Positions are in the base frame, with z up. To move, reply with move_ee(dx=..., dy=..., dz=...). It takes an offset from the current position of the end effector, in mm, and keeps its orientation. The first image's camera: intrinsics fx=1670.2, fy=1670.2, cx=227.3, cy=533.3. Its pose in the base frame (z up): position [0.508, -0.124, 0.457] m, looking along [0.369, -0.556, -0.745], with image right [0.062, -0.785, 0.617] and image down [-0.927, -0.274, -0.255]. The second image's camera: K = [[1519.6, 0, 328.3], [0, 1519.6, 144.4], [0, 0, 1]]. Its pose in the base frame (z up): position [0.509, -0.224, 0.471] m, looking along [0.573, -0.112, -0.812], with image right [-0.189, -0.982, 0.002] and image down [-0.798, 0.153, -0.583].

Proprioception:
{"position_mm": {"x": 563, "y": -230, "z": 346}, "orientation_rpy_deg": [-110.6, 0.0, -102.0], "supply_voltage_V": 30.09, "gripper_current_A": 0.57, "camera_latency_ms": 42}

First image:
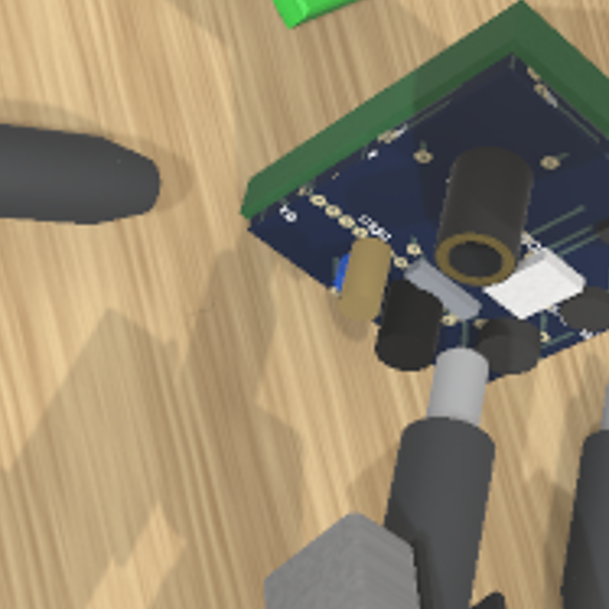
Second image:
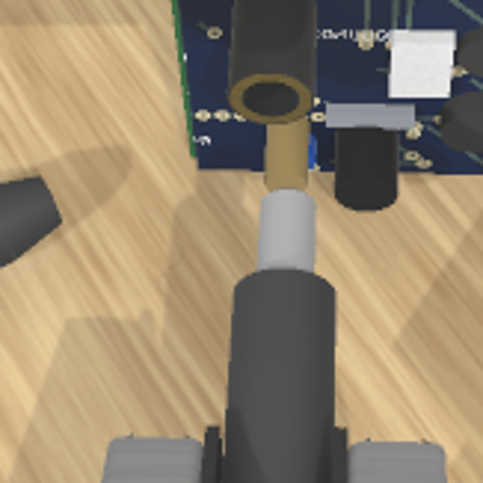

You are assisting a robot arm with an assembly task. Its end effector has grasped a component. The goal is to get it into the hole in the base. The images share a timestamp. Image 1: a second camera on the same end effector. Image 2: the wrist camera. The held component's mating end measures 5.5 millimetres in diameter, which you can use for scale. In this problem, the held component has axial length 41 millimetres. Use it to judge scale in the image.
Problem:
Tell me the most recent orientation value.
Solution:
[-110.6, 0.0, -102.0]

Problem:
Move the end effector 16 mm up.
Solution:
move_ee(dx=0, dy=0, dz=16)
